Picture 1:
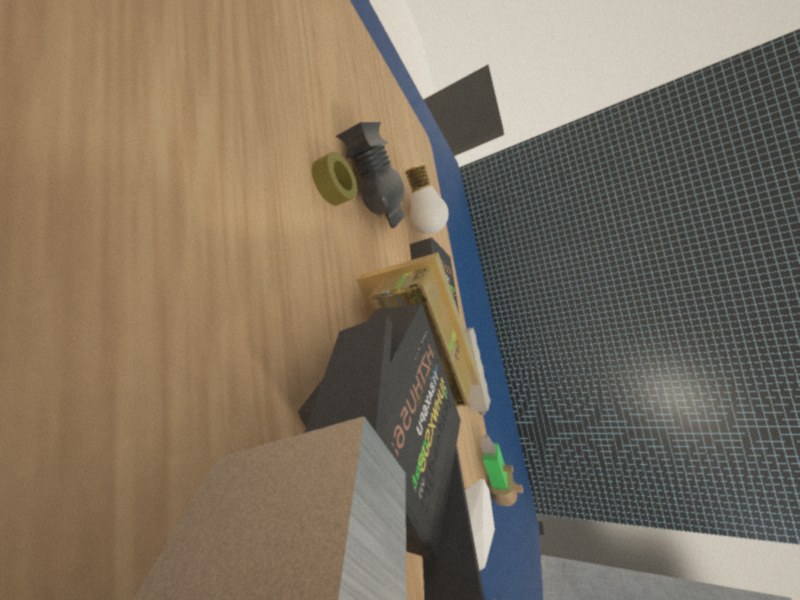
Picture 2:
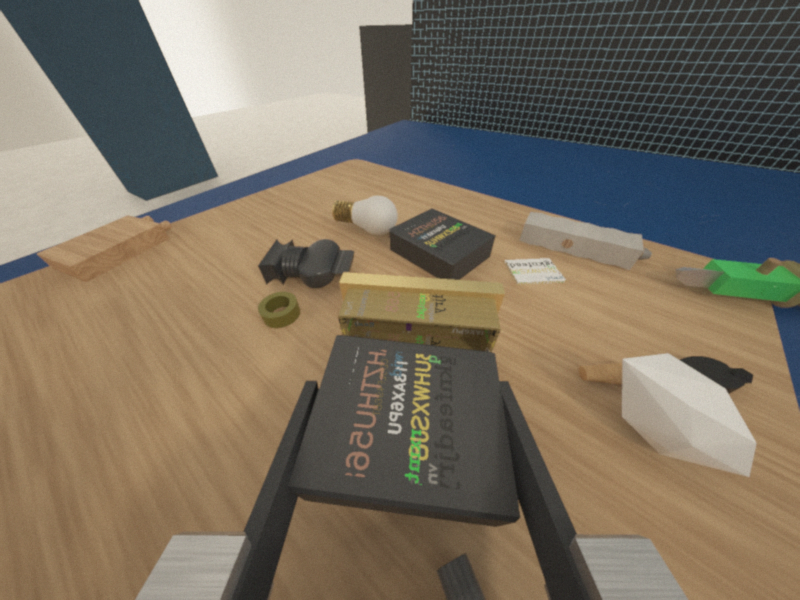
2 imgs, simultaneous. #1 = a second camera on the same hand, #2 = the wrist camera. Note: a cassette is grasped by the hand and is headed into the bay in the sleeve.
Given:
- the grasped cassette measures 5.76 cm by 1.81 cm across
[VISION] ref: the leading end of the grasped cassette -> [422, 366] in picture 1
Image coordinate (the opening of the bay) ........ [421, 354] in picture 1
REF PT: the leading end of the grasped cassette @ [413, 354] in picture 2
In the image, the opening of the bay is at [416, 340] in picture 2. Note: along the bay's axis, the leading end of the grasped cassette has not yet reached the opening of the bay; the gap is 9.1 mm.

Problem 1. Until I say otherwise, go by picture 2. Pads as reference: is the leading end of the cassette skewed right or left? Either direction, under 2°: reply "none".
Right

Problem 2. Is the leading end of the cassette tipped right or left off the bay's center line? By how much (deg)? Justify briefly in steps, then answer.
Leading end at [413, 354]
30 mm back along its center line: [406, 438]
If it were straight, that would be at [405, 436]
The difference has a component of 0.6 px right
At about 3.23 px/mm, that's 0.6 / 3.23 = 0.2 mm
Its back end leans asin(0.2 / 30) = 0° that way
So: 0°

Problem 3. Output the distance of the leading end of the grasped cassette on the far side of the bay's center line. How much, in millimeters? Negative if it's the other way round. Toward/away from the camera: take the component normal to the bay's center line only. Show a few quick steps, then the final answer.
Picture 2: leading end at [413, 354], bay at [416, 340]
Picture 1: leading end at [422, 366], bay at [421, 354]
Let g be the gap along the axis, d the offset away from picture 2's camera, and s the offset to the right in picture 2
s ≈ -0.8 mm
In picture 2 it looks 5.5 mm out along the axis: 0.8 g + 0.6 d = 5.5
In picture 1 it looks 1.9 mm across the axis (right is positive): -0.84 d + 0.55 s = 1.9
Solving: g = 9.0 mm, d = -2.8 mm
So: -2.8

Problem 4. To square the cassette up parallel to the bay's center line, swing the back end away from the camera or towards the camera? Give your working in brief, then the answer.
If it were straight, the cassette would be seen about 56° from end-on
It's seen about 59° from end-on
Its back end leans 59 - 56 = 3° away from the camera, so its leading end points towards the camera
So: Towards

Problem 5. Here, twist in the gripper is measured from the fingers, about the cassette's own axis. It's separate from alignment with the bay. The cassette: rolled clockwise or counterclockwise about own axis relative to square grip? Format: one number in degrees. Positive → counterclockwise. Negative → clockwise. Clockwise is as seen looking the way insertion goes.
-3
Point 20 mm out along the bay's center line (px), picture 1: [409, 389]
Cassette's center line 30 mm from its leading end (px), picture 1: [396, 433]
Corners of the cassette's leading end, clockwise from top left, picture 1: [381, 309], [420, 304], [458, 416], [423, 414]
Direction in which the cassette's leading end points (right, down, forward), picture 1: [0.33, -0.48, 0.81]
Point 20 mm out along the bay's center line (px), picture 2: [412, 384]
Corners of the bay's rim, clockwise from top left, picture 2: [344, 319], [493, 331], [482, 359], [350, 347]
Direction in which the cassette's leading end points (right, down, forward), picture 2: [0.10, -0.72, 0.68]
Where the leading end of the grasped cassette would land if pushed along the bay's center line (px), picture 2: [414, 336]
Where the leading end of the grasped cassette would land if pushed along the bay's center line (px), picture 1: [426, 351]

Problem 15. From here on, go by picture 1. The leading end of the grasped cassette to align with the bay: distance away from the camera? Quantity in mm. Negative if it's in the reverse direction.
+2.2

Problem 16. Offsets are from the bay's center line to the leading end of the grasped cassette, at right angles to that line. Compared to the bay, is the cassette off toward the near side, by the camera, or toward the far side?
Toward the near side, 2.2 mm.
